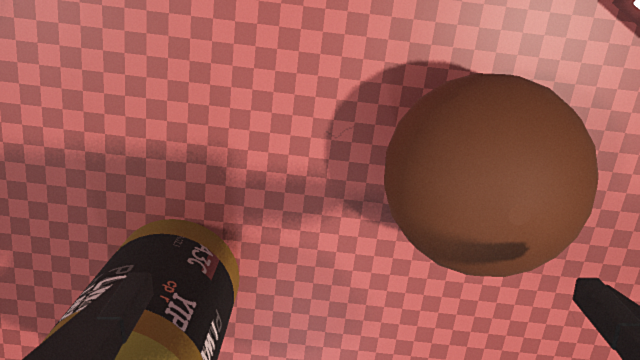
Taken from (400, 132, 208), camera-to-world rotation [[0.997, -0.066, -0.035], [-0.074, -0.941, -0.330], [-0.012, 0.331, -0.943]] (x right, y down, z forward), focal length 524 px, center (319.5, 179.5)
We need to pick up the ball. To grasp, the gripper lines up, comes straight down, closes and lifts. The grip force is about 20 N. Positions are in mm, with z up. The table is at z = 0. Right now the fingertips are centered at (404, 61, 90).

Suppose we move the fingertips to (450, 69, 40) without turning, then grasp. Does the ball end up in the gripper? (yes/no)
yes

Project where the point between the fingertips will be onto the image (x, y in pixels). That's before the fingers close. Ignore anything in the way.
(486, 181)

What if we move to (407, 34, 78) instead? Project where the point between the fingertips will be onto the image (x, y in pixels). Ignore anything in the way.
(373, 346)

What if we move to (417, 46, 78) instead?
(406, 309)
